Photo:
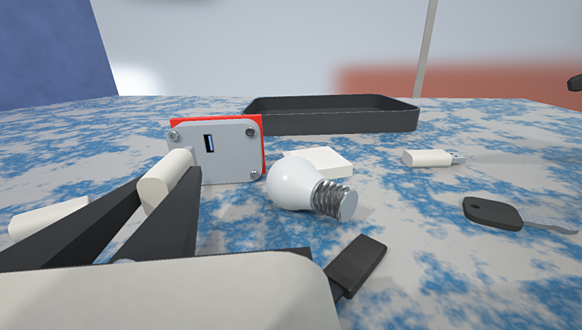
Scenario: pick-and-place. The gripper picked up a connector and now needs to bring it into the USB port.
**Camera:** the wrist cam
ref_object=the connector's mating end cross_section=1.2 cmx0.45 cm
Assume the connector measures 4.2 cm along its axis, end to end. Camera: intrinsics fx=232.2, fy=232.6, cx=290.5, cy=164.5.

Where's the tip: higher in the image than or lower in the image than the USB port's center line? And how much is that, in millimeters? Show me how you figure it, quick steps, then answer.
Tip at (191, 156), USB port at (208, 143)
Gap along the axis ≈ 31.0 mm
Pushed straight in, it lands at (206, 139)
Its miss has a component of 4.4 px toward the top of the picture
Scale that way ≈ 1.51 px/mm
Offset = 4.4 / 1.51 = 2.9 mm
Answer: higher, 2.9 mm

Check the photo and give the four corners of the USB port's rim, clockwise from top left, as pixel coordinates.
(203, 134), (211, 134), (214, 152), (206, 152)

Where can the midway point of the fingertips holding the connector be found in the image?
(179, 170)

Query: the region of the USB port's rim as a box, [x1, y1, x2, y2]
[203, 134, 214, 152]

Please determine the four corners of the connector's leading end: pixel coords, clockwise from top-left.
(184, 146), (193, 145), (198, 167), (189, 167)

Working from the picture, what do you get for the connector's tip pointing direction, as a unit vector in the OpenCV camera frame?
[-0.08, -0.40, 0.91]

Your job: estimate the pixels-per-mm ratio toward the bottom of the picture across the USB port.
1.5

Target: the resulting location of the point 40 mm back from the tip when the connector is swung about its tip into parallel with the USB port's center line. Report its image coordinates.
(157, 197)

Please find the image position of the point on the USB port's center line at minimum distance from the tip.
(194, 162)
